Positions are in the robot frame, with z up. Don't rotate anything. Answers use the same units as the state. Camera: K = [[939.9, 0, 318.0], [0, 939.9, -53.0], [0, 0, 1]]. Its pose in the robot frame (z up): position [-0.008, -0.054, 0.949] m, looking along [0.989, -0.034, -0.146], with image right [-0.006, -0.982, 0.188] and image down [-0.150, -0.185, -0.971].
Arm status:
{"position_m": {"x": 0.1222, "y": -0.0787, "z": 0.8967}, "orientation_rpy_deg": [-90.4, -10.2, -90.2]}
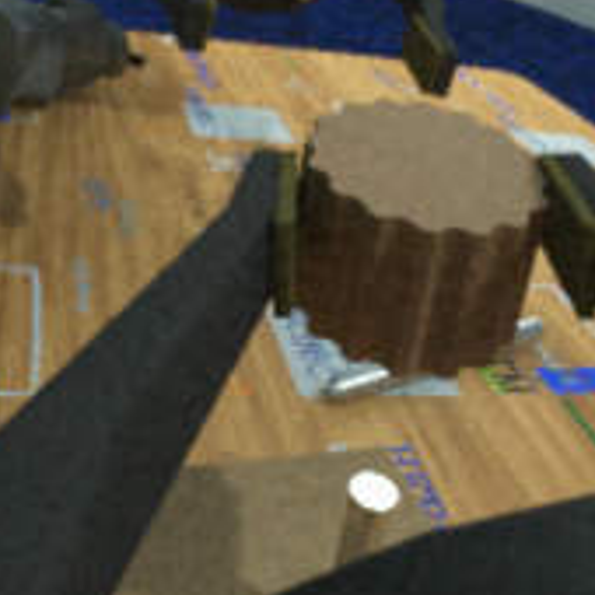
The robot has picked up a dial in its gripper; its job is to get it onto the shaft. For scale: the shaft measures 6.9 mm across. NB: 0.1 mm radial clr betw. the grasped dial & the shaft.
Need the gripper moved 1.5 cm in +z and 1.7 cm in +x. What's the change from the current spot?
{"x": 0.0170, "y": 0.0000, "z": 0.0150}
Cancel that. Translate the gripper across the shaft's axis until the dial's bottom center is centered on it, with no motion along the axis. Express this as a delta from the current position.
{"x": -0.0056, "y": -0.0015, "z": 0.0000}
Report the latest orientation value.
[-90.4, -10.2, -90.2]
